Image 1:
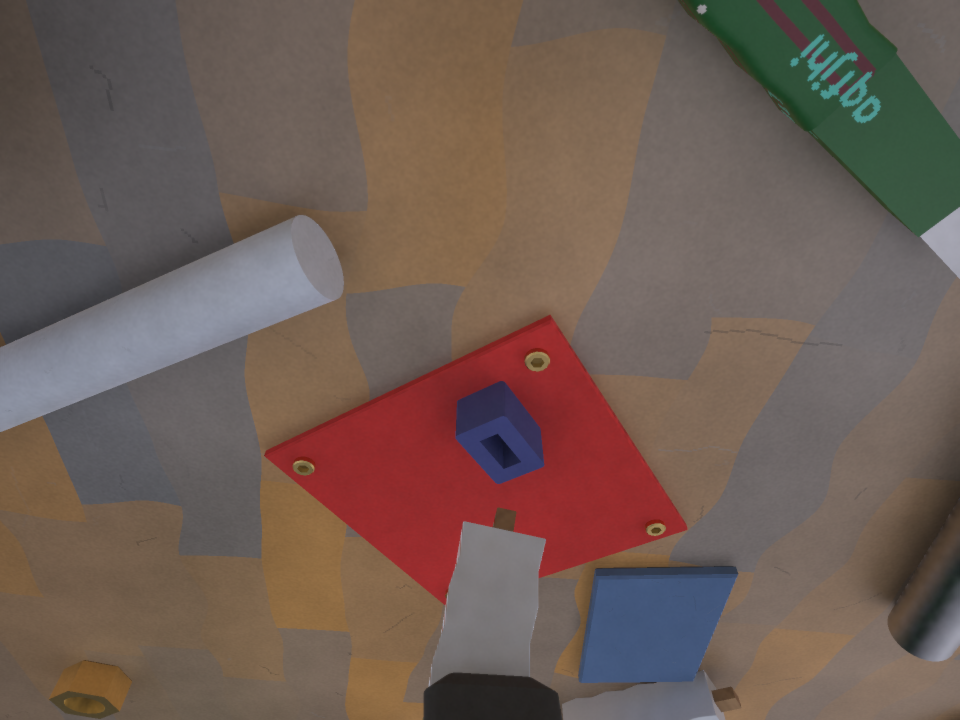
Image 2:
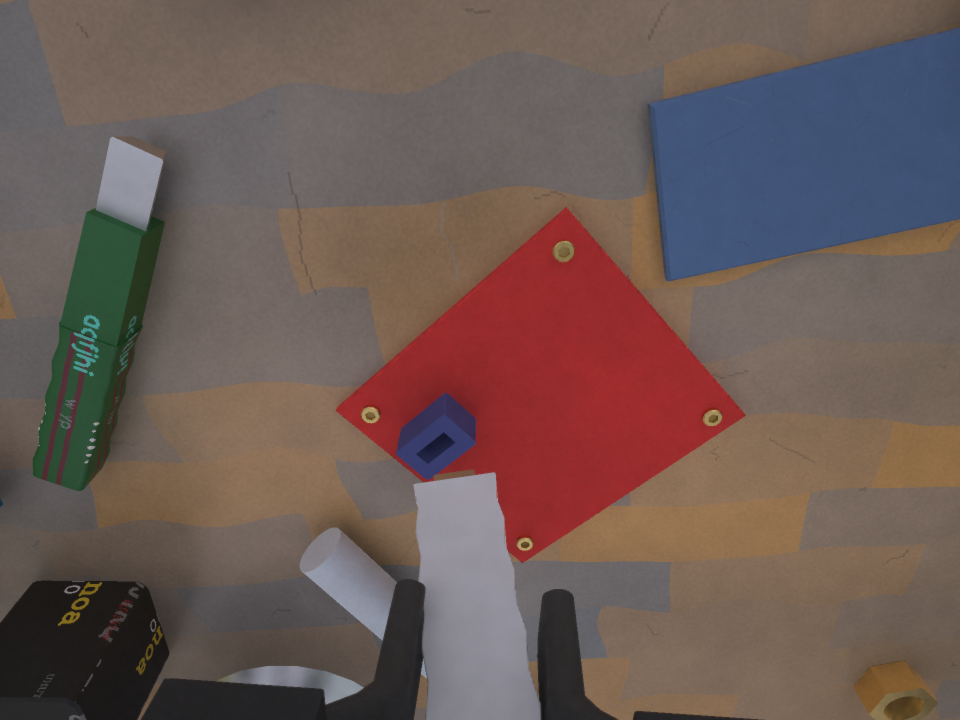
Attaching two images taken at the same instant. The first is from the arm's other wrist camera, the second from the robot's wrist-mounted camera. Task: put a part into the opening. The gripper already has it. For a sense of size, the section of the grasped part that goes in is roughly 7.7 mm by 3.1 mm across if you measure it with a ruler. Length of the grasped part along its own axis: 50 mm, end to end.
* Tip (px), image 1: x=503, y=521
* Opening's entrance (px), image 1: x=500, y=451
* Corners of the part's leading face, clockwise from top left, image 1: x=497, y=506, x=516, y=510, x=509, y=535, x=491, y=531
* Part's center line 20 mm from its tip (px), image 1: x=482, y=647
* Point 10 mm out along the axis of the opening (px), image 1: x=502, y=499
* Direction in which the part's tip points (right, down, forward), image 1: [0.17, -0.69, 0.71]
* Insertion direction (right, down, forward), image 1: [0.00, -0.63, 0.78]
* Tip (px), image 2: x=454, y=477
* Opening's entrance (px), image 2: x=435, y=448
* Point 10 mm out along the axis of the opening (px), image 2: x=432, y=479
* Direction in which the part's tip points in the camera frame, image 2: [-0.12, -0.59, 0.80]
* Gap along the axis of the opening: 1.09 cm
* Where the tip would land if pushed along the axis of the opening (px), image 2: x=456, y=443
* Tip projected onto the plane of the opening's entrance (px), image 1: x=501, y=469
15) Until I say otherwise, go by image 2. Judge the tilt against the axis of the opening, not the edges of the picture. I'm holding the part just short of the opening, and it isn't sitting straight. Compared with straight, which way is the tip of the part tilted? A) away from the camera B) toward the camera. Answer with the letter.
B
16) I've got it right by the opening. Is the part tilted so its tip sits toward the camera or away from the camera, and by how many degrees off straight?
Tip toward the camera, 8°
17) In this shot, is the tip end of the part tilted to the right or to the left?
It's tilted to the left.
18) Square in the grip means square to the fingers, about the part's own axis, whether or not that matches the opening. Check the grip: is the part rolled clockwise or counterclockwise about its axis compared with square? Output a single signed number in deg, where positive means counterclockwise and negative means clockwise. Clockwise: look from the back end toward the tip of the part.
+6
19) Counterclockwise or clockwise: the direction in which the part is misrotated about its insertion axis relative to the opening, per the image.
clockwise
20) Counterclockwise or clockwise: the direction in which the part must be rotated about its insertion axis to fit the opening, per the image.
counterclockwise
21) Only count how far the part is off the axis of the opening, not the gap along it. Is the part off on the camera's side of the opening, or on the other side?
the camera's side
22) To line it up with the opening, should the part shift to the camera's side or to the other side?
the other side
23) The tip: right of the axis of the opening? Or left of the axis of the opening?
Right
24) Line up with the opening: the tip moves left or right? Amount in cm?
Left, 0.42 cm
